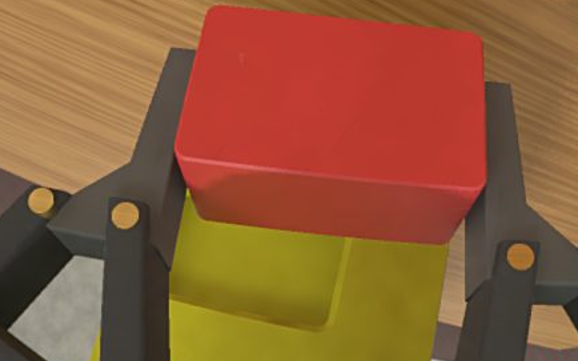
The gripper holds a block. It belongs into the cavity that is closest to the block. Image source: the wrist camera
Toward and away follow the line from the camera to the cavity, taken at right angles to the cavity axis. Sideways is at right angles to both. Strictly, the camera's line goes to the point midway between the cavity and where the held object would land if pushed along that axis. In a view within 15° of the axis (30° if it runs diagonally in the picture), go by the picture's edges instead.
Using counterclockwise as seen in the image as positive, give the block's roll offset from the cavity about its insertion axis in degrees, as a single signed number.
7

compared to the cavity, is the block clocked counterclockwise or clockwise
counterclockwise

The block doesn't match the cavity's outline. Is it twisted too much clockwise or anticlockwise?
anticlockwise

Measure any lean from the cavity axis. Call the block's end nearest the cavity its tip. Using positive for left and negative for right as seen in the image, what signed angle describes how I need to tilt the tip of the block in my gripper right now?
-7°

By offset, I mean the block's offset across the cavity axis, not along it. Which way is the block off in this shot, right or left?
It's off to the right.

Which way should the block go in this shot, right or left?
It should go left.

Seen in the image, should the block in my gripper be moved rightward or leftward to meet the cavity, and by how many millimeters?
Leftward, 26 mm
